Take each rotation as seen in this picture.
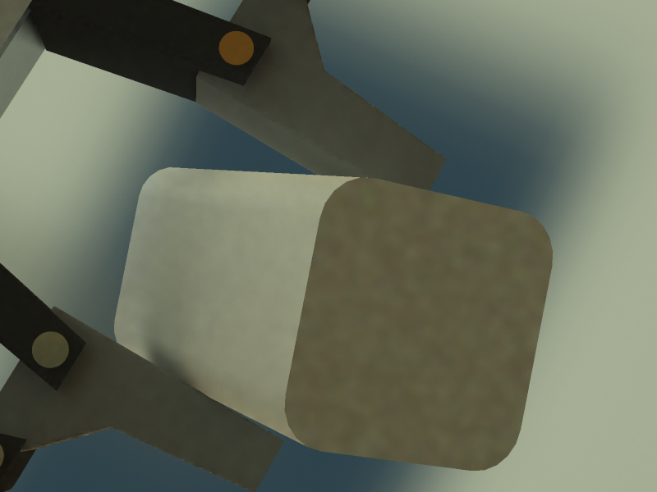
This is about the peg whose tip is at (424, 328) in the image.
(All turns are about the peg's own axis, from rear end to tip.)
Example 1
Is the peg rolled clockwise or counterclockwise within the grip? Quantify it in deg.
Counterclockwise, 21°
